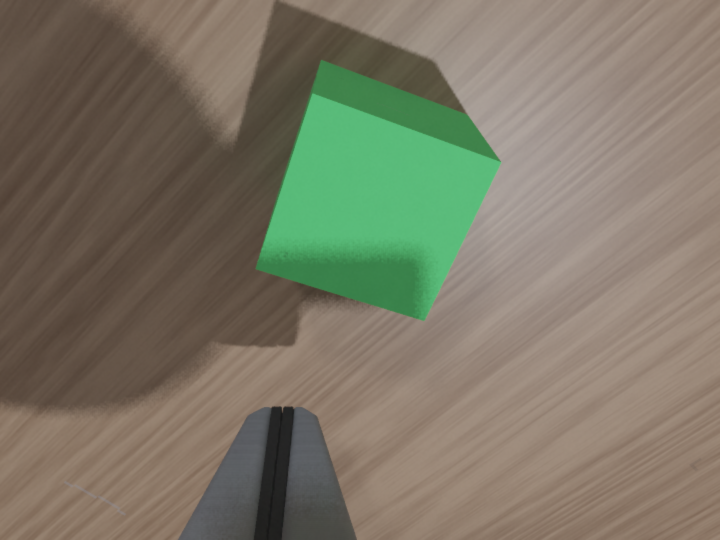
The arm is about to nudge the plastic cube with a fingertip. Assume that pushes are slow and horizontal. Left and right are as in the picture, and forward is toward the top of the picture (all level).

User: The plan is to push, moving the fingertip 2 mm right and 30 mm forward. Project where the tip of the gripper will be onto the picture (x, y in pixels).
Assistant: [289, 231]

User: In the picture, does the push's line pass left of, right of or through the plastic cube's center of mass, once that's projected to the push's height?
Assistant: Left of it

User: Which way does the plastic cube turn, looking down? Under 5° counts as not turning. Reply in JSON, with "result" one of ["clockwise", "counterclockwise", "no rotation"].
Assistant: {"result": "clockwise"}

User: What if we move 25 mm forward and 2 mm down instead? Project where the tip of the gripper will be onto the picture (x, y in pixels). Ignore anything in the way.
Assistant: [274, 266]
